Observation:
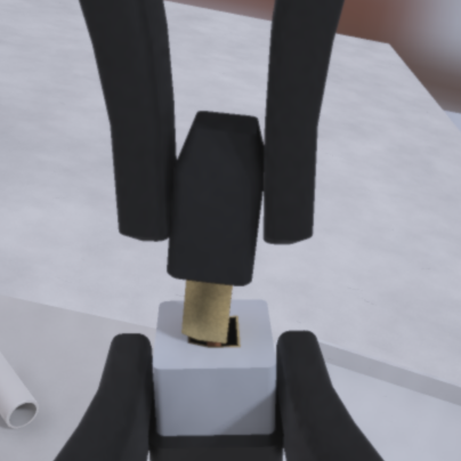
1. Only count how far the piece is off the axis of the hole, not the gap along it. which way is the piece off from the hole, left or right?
left

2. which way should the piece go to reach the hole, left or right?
right

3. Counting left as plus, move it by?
-1.3 mm

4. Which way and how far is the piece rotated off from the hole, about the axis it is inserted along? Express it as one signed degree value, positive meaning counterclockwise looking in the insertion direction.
-6°

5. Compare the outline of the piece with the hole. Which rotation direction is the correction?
Counterclockwise

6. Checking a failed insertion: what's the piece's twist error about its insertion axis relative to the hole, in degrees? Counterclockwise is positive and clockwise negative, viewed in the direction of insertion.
-6°

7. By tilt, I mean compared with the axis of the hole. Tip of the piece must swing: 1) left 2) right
2
